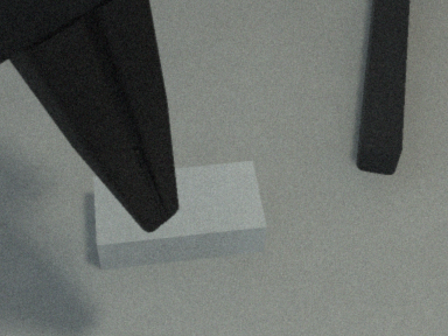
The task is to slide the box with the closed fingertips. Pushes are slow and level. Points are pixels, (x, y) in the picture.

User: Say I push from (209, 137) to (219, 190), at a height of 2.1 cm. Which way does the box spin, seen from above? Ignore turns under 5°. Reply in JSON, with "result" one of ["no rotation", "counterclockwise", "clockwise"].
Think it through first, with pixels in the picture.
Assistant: In the picture, it goes mostly down.
The center of mass is at (178, 214). Projected to the push's height, it's at (178, 207).
The push's line passes right of the center of mass.
Pushing down, right of the center of mass, turns it clockwise.
Answer: {"result": "clockwise"}
